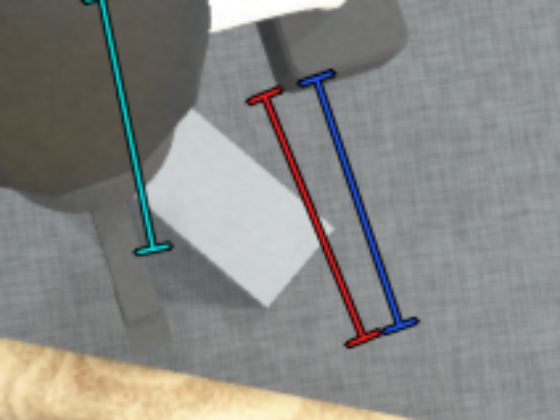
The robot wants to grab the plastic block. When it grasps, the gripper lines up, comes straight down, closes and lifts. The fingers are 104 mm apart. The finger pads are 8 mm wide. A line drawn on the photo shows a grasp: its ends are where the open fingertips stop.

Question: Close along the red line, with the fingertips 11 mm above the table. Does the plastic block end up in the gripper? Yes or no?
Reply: No
